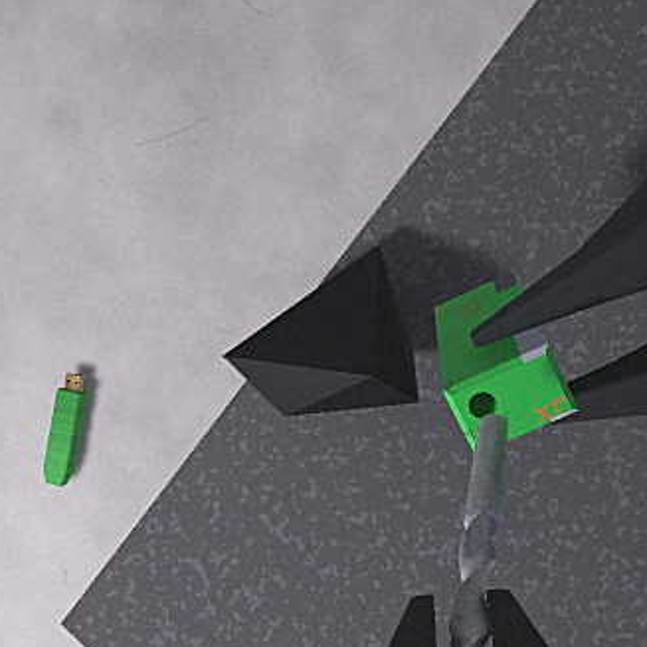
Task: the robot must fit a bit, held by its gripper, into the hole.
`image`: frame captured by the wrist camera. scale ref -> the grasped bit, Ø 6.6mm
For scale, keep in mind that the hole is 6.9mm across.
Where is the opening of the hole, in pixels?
[482, 405]
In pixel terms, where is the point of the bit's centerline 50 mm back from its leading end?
[478, 566]
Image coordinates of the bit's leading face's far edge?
[495, 436]
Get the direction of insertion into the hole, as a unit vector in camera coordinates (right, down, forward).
[0.01, -0.24, 0.97]
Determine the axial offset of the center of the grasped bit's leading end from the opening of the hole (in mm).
13.2 mm
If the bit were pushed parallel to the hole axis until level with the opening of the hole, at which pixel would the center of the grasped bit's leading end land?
[487, 401]
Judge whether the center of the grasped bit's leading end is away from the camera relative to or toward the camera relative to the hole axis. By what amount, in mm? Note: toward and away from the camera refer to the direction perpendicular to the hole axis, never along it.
Toward, 0.7 mm
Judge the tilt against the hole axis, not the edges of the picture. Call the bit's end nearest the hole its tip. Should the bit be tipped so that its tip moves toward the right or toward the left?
Its tip should move toward the left.
